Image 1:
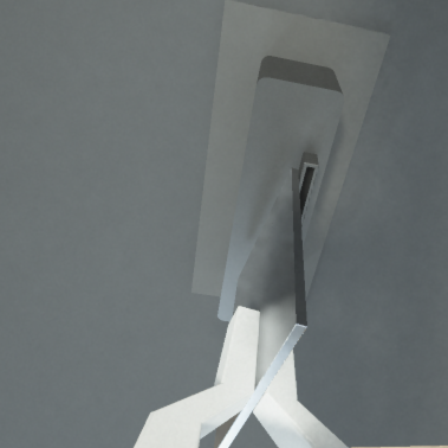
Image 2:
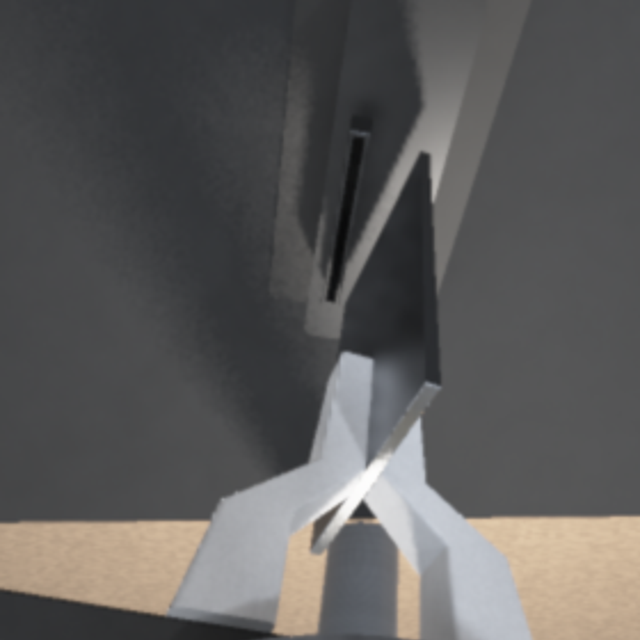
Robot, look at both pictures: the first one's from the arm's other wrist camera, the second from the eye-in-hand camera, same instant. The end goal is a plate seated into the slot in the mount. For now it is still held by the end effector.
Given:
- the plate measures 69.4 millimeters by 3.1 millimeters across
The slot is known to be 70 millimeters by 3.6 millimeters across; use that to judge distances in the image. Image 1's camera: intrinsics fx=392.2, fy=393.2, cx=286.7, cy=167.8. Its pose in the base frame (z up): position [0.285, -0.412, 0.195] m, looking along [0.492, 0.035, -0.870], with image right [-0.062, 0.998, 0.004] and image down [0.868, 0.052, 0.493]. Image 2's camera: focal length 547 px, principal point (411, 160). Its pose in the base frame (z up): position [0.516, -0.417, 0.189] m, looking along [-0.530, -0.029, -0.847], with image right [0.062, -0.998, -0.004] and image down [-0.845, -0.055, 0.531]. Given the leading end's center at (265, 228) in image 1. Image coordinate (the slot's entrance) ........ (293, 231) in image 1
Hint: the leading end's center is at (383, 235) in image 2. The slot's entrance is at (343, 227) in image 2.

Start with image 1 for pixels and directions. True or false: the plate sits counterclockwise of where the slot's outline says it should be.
False.

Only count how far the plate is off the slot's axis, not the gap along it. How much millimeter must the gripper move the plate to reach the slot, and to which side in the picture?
13.2 mm to the right

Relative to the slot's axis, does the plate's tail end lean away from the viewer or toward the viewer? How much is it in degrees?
0°

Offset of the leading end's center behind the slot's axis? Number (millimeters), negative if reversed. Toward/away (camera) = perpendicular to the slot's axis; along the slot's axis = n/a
-1.9

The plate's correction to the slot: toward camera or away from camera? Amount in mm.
Away from camera, 1.9 mm.
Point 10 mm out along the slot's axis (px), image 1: (294, 245)
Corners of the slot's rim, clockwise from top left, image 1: (306, 166), (315, 167), (283, 284), (276, 283)
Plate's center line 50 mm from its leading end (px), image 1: (259, 318)
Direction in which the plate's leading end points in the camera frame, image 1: [0.00, -0.49, 0.87]
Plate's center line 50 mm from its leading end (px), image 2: (374, 364)
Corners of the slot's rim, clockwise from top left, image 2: (353, 135), (365, 138), (335, 302), (325, 301)
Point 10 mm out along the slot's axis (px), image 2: (339, 248)
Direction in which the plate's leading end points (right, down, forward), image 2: [0.00, -0.53, 0.85]
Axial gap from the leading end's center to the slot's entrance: 1.1 mm
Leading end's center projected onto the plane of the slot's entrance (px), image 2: (383, 233)
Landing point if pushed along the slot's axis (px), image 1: (265, 227)
